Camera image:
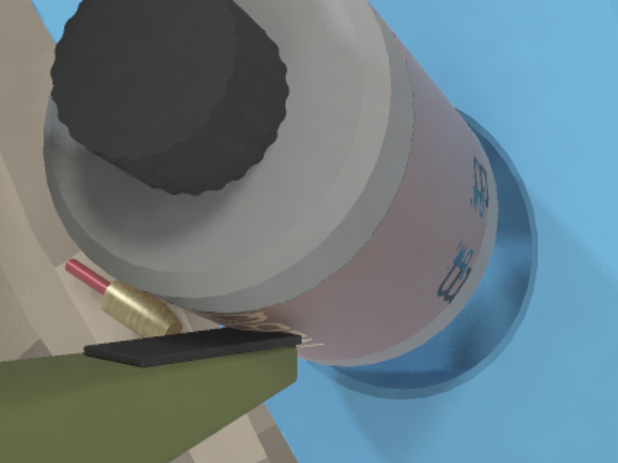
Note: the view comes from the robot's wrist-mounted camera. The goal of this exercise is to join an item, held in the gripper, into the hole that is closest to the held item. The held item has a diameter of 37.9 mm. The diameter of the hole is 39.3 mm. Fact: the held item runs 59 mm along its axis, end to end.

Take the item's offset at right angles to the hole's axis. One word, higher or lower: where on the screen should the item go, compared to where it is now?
lower
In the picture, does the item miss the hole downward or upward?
It misses upward in the picture.
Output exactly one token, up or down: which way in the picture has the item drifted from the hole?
up
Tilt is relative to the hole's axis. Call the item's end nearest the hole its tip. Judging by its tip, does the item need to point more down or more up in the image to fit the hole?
up
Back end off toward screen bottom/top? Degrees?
Toward screen top, 16.5°
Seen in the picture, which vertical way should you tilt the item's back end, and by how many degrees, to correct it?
Down, 16.5°
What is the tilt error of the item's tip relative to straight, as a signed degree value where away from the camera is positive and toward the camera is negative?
+8.0°
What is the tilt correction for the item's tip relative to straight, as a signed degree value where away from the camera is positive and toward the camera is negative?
-8.0°
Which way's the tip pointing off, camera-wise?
Away from the camera.
